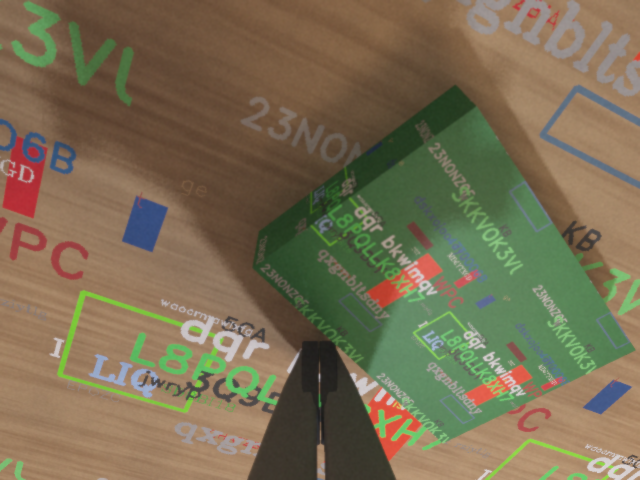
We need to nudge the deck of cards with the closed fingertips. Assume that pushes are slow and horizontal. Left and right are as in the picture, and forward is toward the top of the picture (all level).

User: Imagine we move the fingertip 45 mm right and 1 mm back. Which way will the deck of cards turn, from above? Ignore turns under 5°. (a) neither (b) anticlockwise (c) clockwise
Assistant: b
